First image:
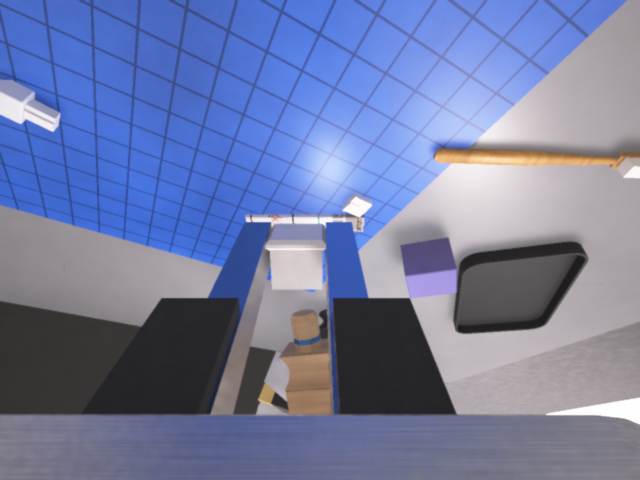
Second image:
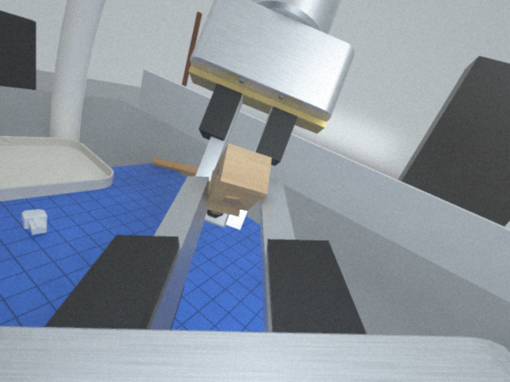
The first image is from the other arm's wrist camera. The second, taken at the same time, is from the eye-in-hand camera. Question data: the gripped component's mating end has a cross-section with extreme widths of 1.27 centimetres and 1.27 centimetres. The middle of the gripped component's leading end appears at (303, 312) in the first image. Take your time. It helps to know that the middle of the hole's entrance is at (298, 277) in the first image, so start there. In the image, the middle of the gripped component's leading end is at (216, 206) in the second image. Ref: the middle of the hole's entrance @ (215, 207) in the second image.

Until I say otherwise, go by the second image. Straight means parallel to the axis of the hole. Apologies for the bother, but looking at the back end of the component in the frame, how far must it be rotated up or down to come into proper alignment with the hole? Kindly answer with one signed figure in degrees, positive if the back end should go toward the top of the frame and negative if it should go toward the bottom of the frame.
-13°

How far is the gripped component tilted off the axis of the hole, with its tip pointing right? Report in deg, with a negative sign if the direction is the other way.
-15

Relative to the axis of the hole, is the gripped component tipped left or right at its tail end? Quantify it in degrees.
15 degrees right

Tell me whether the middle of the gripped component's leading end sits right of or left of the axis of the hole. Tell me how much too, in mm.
1.7 mm right

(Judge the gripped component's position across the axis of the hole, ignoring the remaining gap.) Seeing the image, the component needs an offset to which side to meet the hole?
The left
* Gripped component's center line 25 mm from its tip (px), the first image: (311, 360)
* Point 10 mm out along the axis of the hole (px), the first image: (299, 296)
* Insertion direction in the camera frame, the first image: [0.00, -0.93, -0.37]
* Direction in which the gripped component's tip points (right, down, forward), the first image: [-0.16, -0.98, -0.06]
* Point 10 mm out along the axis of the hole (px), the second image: (214, 206)
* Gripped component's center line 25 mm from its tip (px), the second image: (225, 195)
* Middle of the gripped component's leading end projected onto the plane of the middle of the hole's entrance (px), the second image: (217, 208)
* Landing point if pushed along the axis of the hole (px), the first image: (302, 278)

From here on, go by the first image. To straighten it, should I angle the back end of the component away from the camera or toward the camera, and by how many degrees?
Away from the camera, 19 degrees

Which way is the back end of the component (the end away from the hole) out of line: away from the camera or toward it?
Toward it
